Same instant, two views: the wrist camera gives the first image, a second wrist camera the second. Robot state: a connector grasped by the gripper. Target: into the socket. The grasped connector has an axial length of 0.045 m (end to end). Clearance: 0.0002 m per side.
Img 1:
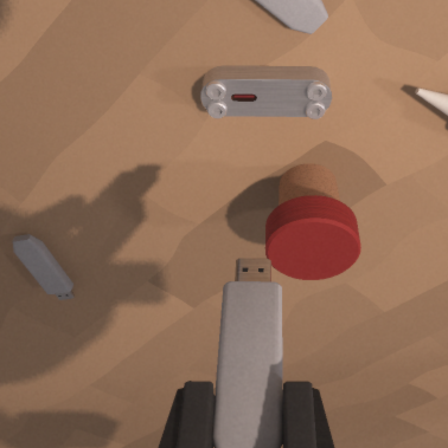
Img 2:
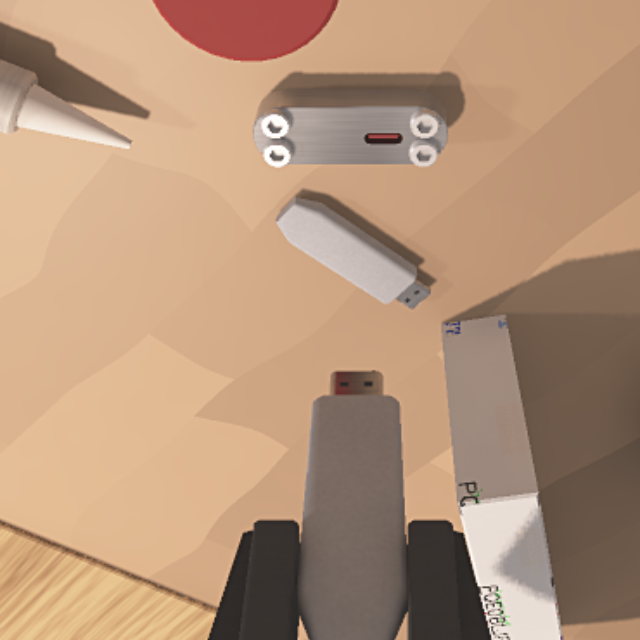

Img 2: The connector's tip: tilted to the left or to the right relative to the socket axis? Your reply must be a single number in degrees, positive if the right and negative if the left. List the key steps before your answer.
Tip at [356, 375]
30 mm back along its center line: [353, 537]
If it were straight, that would be at [352, 552]
The difference has a component of 1.7 px to the right
At about 7.88 px/mm, that's 1.7 / 7.88 = 0.2 mm
Its tail end leans asin(0.2 / 30) = 0° that way
Answer: 0
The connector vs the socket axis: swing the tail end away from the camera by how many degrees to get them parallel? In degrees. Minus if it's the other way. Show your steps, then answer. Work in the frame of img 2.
If it were straight, the connector would be seen about 47° from end-on
It's seen about 41° from end-on
Its tail end leans 47 - 41 = 6° nearer to the camera, so its tip points further from the camera
Answer: 6
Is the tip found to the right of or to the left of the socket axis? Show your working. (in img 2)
Tip at [356, 375], socket at [383, 138]
Gap along the axis ≈ 69.2 mm
Pushed straight in, it lands at [362, 145]
Its miss has a component of 21.3 px to the left
Scale that way ≈ 4.43 px/mm
Offset = 21.3 / 4.43 = 4.8 mm
Answer: Left
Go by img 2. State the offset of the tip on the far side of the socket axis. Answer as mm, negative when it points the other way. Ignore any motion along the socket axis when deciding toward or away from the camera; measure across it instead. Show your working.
Img 2: tip at [356, 375], socket at [383, 138]
Img 1: tip at [253, 260], socket at [243, 97]
Let g be the gap along the axis, d the offset away from img 2's camera, and s the offset to the right in img 2
s ≈ -4.8 mm
In img 2 it looks 37.3 mm out along the axis: 0.52 g + 0.86 d + 0.02 s = 37.3
In img 1 it looks 37.9 mm out along the axis: 0.57 g - 0.82 d + 0.06 s = 37.9
Solving: g = 69.3 mm, d = 1.6 mm
Answer: 1.6
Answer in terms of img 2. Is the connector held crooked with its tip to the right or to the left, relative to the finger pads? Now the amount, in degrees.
1 degree left
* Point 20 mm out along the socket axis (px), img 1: [241, 135]
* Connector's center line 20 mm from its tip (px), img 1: [250, 342]
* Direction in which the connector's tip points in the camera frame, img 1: [0.01, -0.71, 0.70]
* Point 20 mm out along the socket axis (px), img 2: [384, 189]
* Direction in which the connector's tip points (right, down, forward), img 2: [-0.01, -0.45, 0.89]
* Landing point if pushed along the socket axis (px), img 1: [258, 93]
